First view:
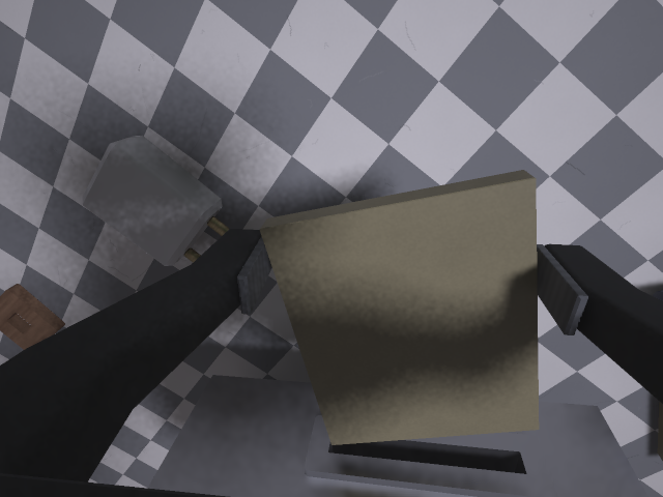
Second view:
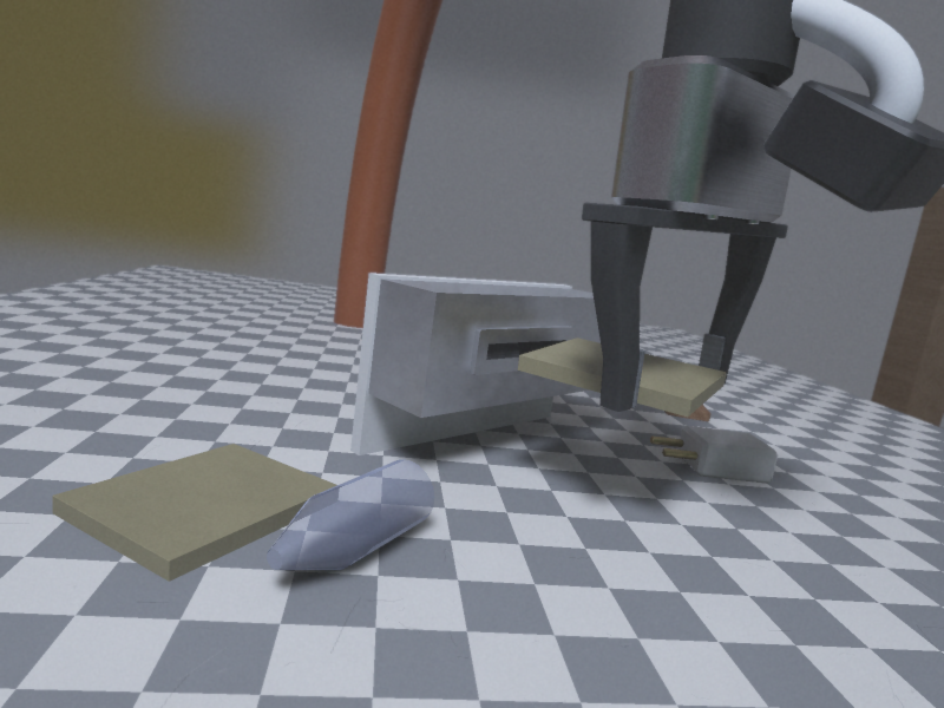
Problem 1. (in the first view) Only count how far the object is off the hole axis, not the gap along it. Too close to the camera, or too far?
Too close.
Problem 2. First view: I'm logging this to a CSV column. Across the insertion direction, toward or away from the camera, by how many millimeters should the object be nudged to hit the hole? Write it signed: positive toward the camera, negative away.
-1.3
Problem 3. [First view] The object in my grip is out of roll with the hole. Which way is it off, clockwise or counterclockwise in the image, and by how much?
Counterclockwise, by 3°.
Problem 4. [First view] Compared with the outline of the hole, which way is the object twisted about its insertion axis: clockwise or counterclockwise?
It's twisted counterclockwise.
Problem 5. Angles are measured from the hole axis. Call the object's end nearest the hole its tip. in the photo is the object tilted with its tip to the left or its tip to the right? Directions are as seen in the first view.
right
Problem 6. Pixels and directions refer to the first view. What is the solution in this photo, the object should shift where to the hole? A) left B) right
A
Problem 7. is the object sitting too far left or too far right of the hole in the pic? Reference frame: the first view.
too far right
